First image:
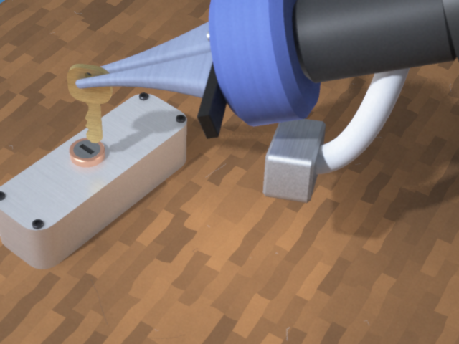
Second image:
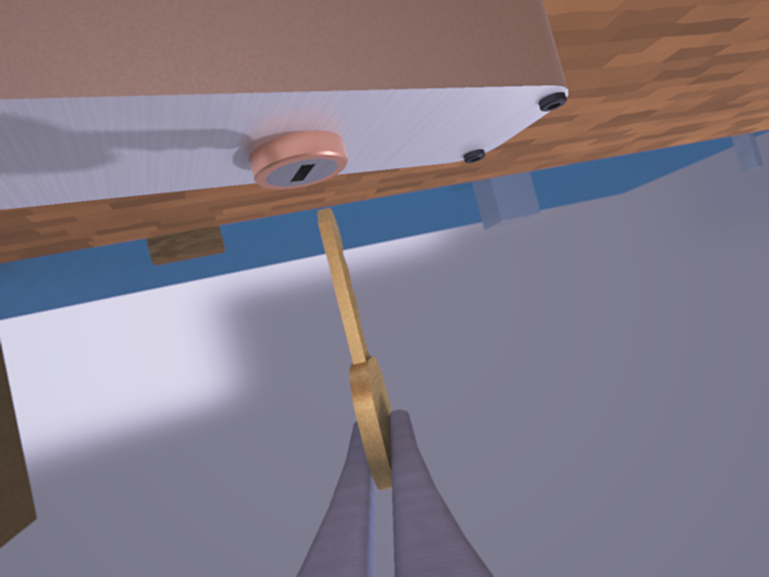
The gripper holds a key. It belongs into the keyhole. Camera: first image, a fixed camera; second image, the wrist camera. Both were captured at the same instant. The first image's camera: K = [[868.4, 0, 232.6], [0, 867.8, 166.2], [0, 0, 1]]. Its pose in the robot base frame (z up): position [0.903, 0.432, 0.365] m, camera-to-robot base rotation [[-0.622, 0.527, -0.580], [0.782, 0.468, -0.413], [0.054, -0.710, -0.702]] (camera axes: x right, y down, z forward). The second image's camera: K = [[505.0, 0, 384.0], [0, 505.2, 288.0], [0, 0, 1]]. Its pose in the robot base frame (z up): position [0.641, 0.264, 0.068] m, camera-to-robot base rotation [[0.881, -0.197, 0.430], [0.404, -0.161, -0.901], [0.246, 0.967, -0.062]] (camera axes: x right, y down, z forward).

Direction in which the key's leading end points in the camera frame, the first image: [-0.05, 0.71, 0.70]
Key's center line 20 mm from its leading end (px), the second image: (351, 314)

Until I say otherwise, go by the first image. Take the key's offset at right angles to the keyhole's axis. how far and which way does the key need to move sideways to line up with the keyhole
4.5 mm left

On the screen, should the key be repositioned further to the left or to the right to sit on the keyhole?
It should be repositioned further to the left.
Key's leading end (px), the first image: (94, 141)
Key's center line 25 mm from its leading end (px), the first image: (91, 106)
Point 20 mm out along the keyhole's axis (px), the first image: (84, 121)
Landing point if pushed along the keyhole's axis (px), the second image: (312, 159)
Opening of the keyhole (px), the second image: (302, 173)

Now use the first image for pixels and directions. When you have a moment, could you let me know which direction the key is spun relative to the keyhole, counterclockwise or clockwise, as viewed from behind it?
Counterclockwise

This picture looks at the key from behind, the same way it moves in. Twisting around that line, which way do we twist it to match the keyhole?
Clockwise.
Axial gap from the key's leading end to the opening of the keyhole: 10.0 mm
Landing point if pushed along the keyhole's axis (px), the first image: (95, 155)
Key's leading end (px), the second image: (324, 210)

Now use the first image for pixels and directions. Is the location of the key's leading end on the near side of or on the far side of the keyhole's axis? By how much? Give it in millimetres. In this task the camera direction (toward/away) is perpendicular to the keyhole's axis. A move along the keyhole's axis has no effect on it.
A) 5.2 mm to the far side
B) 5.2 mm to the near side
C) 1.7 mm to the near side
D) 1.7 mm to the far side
B

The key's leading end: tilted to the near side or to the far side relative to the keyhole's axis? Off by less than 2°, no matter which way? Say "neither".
neither
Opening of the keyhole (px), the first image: (86, 149)
